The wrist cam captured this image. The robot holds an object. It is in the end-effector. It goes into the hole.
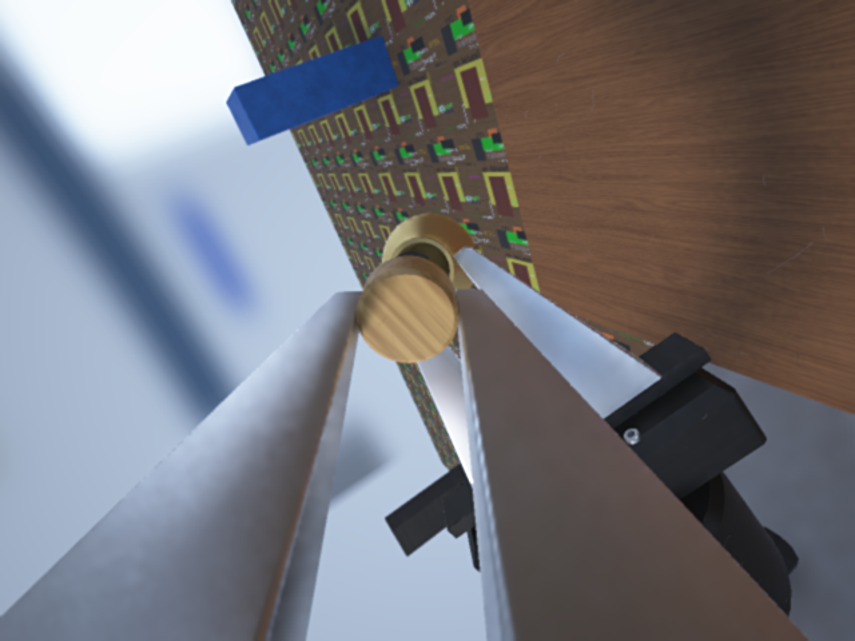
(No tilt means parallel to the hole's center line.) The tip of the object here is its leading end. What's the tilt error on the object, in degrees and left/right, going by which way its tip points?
3° left
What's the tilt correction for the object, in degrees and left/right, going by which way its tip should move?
3° right
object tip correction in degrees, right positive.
3
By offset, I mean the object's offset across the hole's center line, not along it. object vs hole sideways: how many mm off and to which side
2 mm, left
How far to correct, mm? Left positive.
-2 mm
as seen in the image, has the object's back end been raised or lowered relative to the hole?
it's been lowered.
